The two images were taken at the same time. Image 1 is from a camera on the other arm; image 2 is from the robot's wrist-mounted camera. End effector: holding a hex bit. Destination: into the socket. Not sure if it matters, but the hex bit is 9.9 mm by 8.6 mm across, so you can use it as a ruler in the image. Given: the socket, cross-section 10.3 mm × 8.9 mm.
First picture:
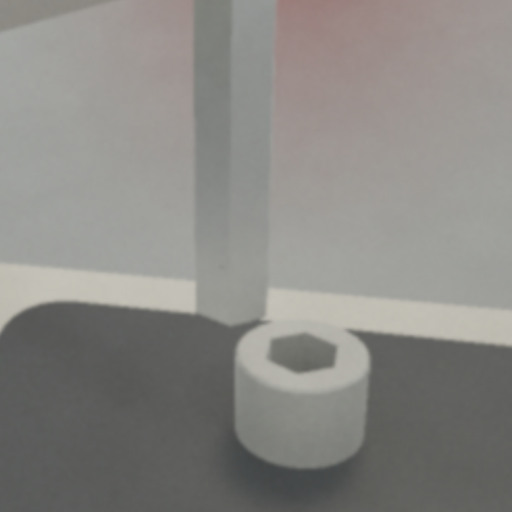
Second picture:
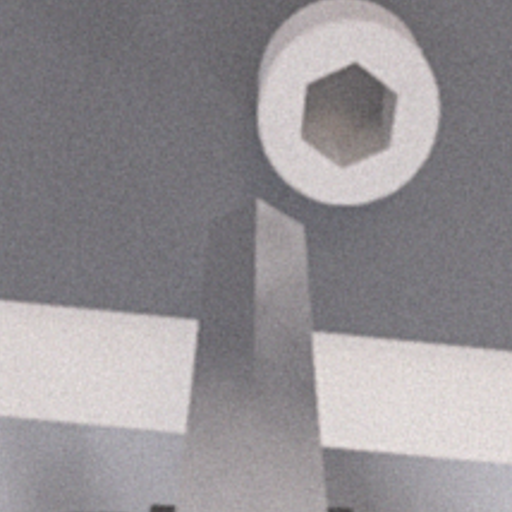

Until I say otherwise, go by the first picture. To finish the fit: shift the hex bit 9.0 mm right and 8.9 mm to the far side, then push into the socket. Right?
No. Turn the hex bit 4.9° clockwise, as seen from its rear end. Then make that move, and slide it straight in.
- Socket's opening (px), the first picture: x=301, y=352
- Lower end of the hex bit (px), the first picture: x=232, y=307
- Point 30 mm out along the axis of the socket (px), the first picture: x=311, y=151
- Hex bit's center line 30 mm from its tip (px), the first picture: x=234, y=83
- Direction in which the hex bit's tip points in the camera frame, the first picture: [0.10, 0.87, 0.49]
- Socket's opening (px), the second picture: x=348, y=116
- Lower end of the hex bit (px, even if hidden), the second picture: x=256, y=249
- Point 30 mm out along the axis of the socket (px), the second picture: x=370, y=211
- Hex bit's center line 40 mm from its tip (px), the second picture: x=252, y=451
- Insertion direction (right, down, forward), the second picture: [-0.01, -0.51, 0.86]
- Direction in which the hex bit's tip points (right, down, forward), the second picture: [-0.01, -0.51, 0.86]
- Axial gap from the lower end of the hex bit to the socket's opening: 12.4 mm
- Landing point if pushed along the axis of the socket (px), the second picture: x=256, y=208
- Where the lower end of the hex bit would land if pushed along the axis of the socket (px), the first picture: x=231, y=387
